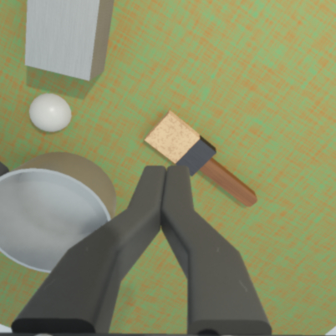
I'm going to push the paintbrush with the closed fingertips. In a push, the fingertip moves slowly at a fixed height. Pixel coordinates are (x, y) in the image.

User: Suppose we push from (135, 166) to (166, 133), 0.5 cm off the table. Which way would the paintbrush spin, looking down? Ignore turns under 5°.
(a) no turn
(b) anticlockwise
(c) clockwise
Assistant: c
